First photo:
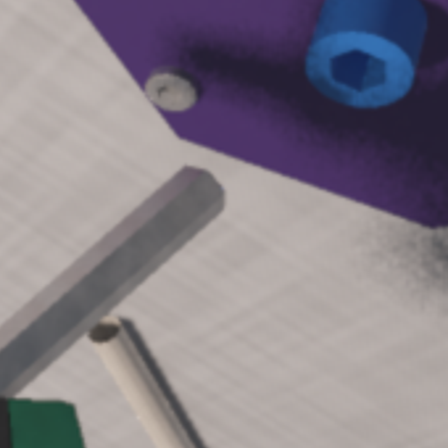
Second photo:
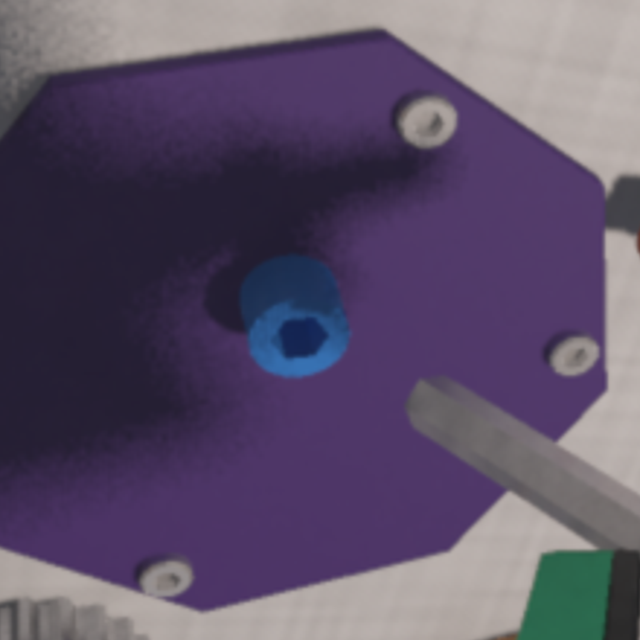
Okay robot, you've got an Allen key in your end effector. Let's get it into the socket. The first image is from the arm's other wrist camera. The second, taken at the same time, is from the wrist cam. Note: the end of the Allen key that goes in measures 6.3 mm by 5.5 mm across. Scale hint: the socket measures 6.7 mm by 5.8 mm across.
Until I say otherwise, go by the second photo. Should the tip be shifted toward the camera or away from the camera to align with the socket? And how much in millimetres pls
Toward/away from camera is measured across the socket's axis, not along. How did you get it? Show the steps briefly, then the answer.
The second photo: tip at (426, 399), socket at (300, 338)
The first photo: tip at (207, 185), socket at (358, 70)
Let g be the gap along the axis, d the offset away from the second photo's camera, and s the offset to the right in the second photo
s ≈ 11.2 mm
In the second photo it looks 9.4 mm out along the axis: 0.63 g + 0.78 d - 0.04 s = 9.4
In the first photo it looks 15.4 mm out along the axis: 0.7 g - 0.71 d - 0.04 s = 15.4
Solving: g = 19.5 mm, d = -3.1 mm
Final answer: 3.1 mm away
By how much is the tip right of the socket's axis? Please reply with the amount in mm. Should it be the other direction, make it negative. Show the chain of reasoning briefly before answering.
Tip at (426, 399), socket at (300, 338)
Gap along the axis ≈ 19.4 mm
Pushed straight in, it lands at (390, 292)
Its miss has a component of 100.1 px right
Scale that way ≈ 8.93 px/mm
Offset = 100.1 / 8.93 = 11.2 mm
Final answer: +11.2
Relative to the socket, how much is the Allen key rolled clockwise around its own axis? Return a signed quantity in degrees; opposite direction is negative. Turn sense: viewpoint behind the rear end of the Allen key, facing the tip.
+12
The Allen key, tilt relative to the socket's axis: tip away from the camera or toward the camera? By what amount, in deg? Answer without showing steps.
7 degrees away
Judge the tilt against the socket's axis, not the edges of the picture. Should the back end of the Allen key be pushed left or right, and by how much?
Left, 25°
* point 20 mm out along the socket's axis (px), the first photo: (318, 204)
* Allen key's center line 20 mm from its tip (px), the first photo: (75, 301)
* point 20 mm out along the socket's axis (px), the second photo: (328, 454)
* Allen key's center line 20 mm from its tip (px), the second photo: (548, 477)
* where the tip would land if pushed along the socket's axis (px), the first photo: (251, 61)
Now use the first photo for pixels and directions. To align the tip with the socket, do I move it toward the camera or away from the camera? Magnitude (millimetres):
3.0 mm toward
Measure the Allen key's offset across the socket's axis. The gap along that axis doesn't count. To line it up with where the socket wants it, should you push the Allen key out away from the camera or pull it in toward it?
Pull in
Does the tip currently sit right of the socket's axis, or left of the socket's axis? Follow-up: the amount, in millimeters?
11.2 mm left
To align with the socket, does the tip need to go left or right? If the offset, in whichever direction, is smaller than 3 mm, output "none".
right
